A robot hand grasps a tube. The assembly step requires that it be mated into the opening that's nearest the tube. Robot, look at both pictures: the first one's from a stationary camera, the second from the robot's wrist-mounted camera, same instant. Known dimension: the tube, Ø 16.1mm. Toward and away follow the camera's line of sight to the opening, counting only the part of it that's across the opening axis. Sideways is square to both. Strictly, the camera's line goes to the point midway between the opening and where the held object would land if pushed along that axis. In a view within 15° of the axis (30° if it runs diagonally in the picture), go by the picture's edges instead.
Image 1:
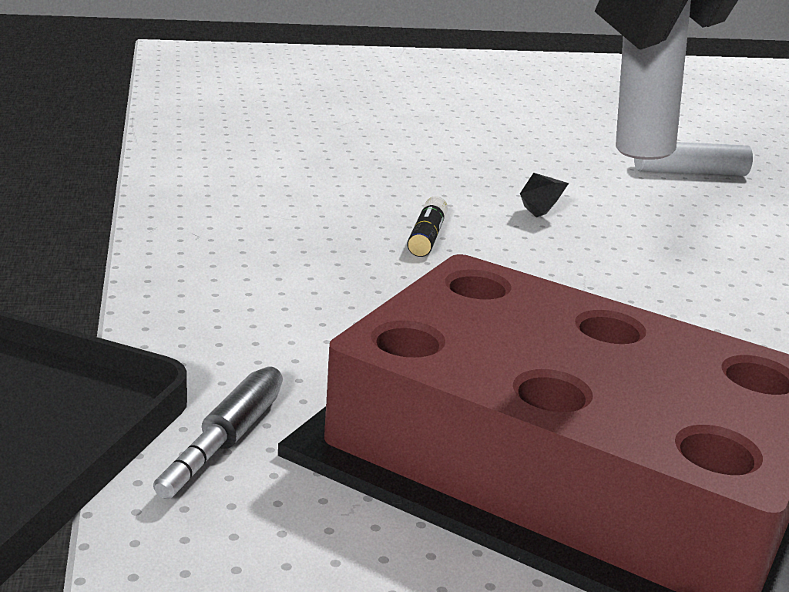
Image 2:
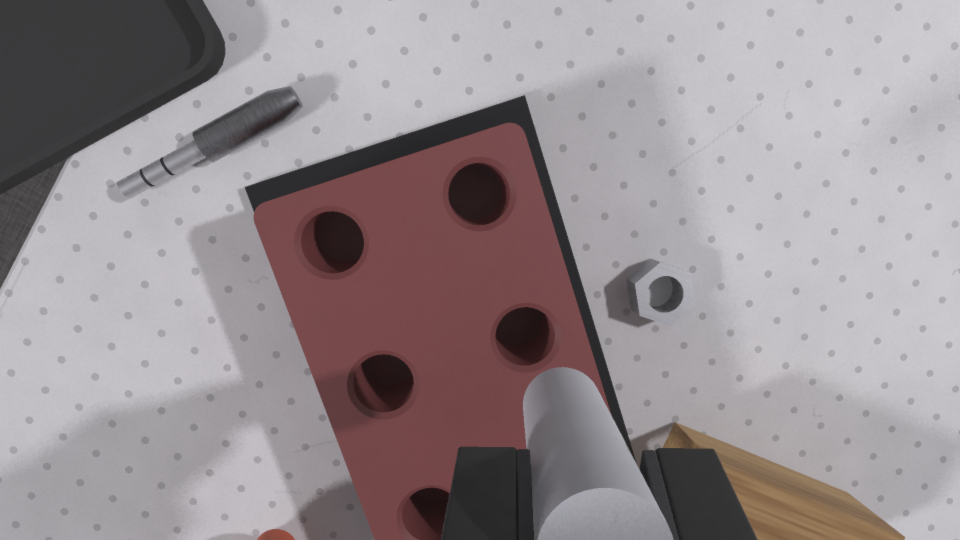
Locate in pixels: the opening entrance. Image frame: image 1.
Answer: [610, 326]
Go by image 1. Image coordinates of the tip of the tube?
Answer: [645, 150]
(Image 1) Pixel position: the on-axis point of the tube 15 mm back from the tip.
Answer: [650, 96]
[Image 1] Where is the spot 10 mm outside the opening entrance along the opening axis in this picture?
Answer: [616, 296]
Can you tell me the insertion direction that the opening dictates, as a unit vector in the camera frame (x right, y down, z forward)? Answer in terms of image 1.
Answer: [-0.08, 0.89, 0.45]
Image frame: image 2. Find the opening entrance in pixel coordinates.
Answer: [525, 337]
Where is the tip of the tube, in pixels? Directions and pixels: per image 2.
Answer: [561, 404]
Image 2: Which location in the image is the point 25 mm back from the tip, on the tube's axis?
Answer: [574, 448]
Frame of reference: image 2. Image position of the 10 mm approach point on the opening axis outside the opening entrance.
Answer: [530, 346]
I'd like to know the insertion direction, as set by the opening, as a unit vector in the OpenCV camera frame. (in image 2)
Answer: [-0.06, -0.14, 0.99]
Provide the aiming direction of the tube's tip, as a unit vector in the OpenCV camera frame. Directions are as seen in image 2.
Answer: [0.05, -0.08, 1.00]
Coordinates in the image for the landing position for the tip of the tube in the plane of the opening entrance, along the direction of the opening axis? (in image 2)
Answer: [526, 338]
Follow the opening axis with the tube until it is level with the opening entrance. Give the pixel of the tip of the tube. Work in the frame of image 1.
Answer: [611, 326]
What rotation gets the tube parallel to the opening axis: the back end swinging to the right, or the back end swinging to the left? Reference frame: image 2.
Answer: right
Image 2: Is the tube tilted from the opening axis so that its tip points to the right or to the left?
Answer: right
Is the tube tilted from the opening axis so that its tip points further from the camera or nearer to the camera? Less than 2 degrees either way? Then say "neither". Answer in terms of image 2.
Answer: further
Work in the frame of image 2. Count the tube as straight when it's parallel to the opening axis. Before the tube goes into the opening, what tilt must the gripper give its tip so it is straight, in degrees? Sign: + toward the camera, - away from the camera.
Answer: +5°
